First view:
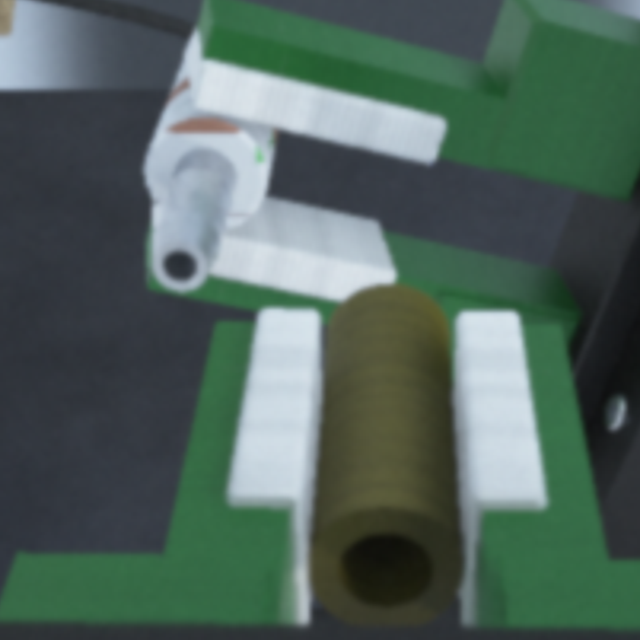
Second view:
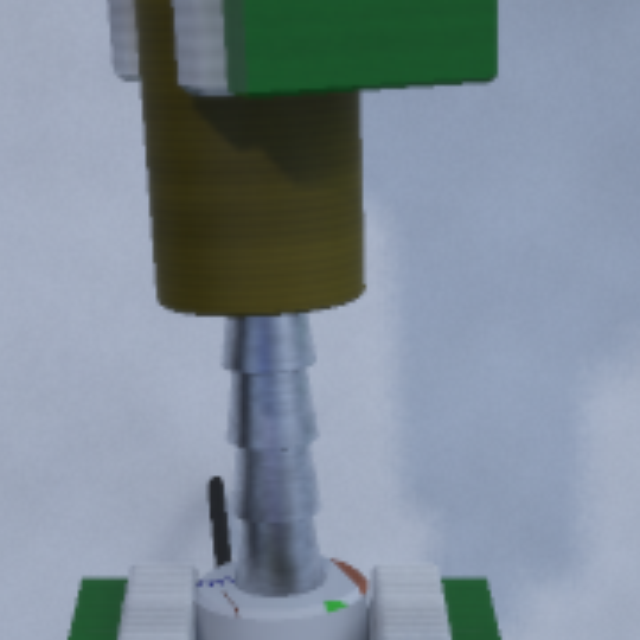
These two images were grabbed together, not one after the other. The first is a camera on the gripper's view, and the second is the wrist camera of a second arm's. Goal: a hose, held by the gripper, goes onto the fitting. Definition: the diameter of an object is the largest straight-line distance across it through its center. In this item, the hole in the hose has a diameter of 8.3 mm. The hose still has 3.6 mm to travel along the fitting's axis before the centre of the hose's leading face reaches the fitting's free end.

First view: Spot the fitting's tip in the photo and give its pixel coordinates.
(180, 266)
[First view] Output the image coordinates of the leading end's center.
(388, 336)
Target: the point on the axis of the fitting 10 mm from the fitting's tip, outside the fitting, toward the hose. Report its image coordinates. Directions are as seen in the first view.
(167, 308)
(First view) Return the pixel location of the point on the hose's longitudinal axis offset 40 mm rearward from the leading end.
(385, 559)
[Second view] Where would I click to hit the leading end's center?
(261, 297)
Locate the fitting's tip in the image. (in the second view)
(265, 289)
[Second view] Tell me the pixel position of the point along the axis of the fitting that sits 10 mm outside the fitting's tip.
(259, 159)
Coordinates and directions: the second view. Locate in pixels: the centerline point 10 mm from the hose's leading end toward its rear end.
(253, 138)
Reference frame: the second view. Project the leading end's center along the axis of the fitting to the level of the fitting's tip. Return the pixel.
(263, 352)
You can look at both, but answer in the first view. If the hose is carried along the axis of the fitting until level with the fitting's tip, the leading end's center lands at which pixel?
(388, 321)
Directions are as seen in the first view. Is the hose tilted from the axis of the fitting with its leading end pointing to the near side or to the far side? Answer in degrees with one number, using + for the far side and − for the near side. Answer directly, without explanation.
0
